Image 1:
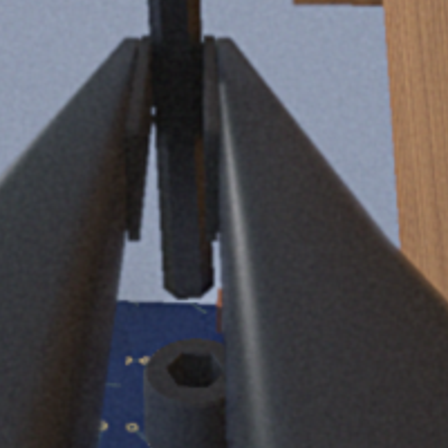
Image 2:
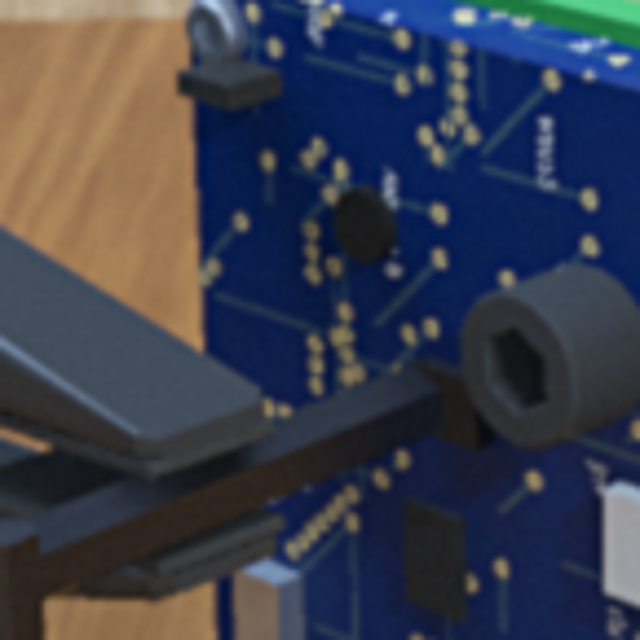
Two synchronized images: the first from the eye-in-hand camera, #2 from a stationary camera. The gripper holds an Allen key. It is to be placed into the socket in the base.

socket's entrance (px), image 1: (195, 369)
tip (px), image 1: (189, 290)
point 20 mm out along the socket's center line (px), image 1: (193, 232)
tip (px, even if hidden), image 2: (416, 402)
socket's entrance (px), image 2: (515, 371)
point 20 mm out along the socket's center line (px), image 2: (340, 438)
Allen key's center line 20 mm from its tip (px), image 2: (257, 468)
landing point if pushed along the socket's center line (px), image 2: (516, 364)
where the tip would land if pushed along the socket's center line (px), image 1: (190, 368)

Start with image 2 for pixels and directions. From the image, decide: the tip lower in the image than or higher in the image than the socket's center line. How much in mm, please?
1 mm higher

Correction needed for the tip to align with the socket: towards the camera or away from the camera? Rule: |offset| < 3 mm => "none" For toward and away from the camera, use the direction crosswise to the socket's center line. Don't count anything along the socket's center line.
none

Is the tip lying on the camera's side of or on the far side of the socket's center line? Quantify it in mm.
0 mm

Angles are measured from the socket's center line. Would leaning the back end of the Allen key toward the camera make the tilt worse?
Yes

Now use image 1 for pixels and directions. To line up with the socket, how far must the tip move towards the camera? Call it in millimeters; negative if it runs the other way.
0

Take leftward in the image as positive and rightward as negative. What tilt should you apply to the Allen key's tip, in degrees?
2°

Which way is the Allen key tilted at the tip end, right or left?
Right
